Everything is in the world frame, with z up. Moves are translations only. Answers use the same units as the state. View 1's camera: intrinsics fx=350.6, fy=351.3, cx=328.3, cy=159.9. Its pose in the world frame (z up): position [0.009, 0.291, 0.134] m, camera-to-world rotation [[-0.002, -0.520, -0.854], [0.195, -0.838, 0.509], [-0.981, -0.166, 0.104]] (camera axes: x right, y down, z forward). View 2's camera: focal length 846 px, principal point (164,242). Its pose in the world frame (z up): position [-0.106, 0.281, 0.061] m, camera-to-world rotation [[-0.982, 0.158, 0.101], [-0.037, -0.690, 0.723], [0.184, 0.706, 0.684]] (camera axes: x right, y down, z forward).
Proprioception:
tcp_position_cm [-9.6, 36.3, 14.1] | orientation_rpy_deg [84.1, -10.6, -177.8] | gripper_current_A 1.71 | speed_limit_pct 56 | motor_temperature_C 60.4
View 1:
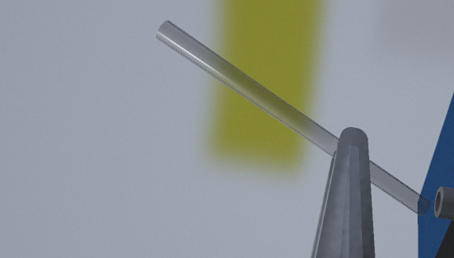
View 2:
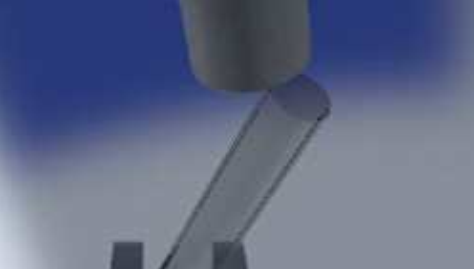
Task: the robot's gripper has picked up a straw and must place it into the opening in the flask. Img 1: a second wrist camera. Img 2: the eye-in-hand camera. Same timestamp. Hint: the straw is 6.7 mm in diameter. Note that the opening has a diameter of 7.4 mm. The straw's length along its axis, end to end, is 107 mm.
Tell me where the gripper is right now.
[-9.6, 36.3, 14.1]

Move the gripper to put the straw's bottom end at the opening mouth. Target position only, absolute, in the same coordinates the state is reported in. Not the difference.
[-9.2, 36.5, 13.7]

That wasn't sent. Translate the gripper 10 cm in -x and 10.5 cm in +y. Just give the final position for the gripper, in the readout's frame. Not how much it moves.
[-19.6, 46.8, 14.1]
